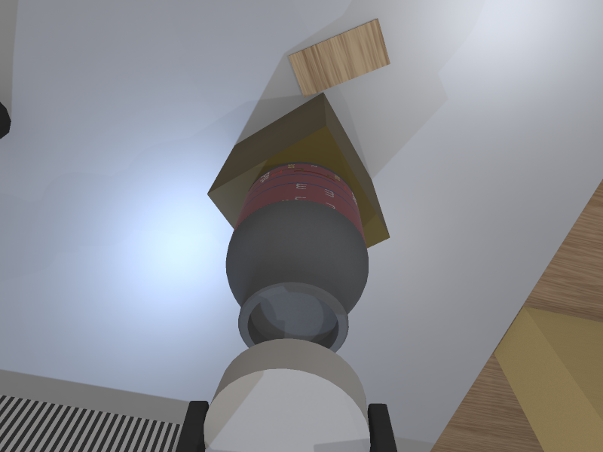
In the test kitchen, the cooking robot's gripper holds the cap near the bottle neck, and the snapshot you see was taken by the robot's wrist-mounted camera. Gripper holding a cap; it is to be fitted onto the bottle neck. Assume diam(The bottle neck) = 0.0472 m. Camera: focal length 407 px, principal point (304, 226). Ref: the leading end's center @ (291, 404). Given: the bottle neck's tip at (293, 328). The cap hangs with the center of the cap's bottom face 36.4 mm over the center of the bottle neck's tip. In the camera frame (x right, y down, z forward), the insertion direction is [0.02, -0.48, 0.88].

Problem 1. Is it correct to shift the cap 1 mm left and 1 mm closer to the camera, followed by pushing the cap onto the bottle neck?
Not yet. Tilt the cap's rear end 3° right and 13° farther from the camera, pivoting on its leading end. Then make that move, and slide it straight on.

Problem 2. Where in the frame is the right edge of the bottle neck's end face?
(346, 331)

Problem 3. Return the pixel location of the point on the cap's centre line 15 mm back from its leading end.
(286, 437)

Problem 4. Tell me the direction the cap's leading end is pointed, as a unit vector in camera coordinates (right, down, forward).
[0.07, -0.27, 0.96]

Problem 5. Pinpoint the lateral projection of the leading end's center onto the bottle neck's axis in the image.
(288, 402)

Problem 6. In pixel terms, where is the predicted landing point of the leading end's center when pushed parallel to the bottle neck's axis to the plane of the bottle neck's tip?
(295, 330)

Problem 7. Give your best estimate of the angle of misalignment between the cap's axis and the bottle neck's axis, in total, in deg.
13°
